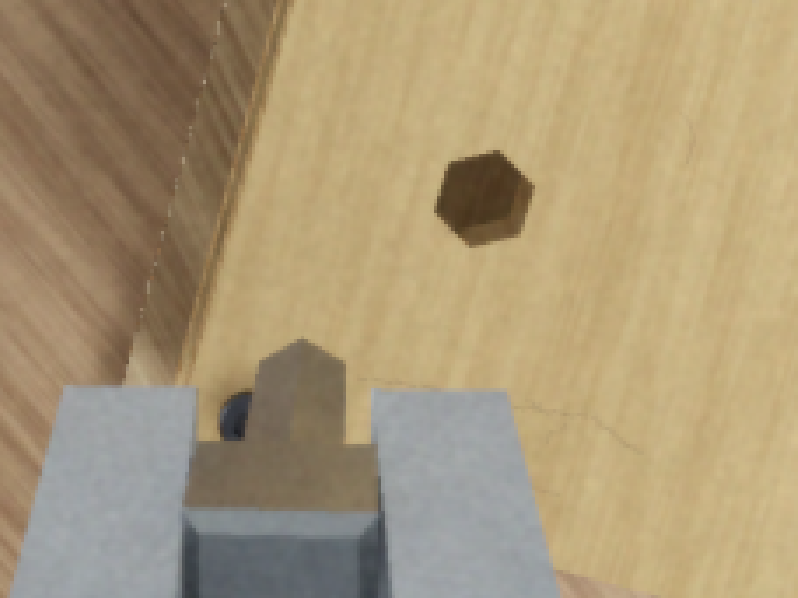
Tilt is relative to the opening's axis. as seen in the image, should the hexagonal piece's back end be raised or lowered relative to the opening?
it should be lowered.
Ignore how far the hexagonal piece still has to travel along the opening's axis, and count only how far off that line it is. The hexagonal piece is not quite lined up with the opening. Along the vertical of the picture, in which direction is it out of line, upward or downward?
Downward
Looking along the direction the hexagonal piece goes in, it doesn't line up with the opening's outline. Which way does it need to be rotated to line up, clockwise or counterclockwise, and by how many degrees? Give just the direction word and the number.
clockwise 15
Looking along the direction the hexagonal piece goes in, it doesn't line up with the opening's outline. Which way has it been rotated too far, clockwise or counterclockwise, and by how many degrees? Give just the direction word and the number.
counterclockwise 15
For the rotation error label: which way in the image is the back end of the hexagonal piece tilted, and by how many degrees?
Left, 4°
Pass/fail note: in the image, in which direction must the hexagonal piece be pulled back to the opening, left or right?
Right
